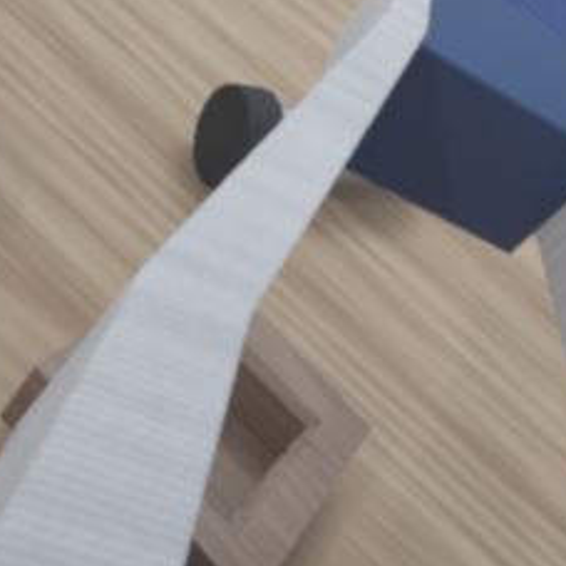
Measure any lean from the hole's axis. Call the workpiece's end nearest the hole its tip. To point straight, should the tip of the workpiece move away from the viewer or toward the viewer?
toward
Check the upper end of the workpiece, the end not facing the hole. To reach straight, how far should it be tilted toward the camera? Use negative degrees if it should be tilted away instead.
-6°
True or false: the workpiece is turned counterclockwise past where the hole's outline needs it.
True
